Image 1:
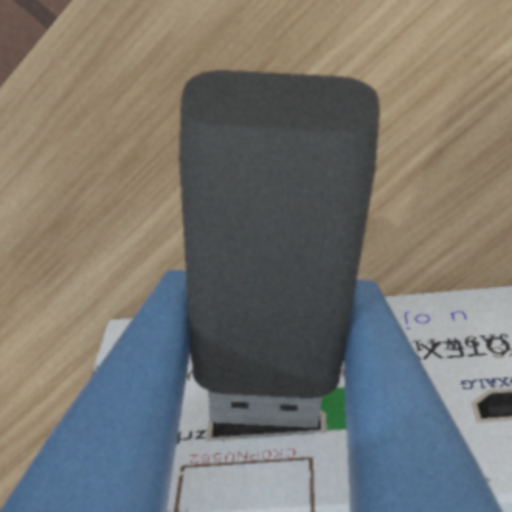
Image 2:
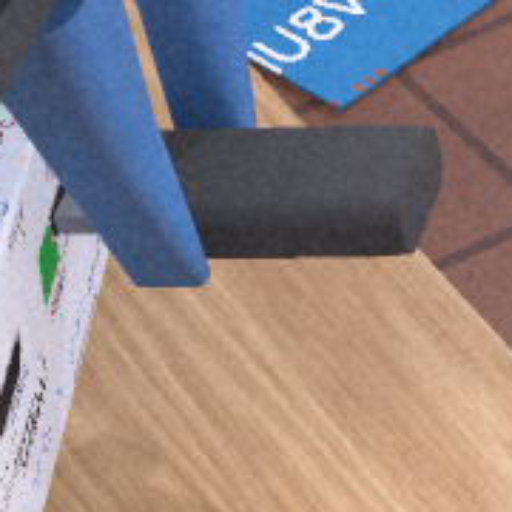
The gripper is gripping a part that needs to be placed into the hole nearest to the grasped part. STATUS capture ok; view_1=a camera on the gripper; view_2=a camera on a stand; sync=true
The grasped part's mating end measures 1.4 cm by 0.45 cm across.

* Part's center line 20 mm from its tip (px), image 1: (269, 306)
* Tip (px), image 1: (264, 411)
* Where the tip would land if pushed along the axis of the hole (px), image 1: (265, 421)
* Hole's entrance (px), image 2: (62, 194)
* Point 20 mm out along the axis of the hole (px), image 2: (218, 204)
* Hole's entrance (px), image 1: (266, 421)
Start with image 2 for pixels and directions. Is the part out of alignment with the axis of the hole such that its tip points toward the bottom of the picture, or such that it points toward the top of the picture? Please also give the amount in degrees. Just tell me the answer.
4 deg down
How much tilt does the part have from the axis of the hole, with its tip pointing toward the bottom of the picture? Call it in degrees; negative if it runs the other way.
4
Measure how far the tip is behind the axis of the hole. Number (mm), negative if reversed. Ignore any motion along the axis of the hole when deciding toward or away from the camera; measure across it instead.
0.1
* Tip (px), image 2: (75, 195)
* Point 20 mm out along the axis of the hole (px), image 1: (246, 294)
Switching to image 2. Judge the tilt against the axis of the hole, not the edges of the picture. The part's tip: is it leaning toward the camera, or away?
away
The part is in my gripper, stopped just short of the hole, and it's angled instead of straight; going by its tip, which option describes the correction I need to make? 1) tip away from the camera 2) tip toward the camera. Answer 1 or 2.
2
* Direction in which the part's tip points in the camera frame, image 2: [-0.92, -0.08, 0.37]
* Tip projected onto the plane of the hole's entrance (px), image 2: (62, 194)
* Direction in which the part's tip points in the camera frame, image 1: [-0.03, 0.64, 0.77]
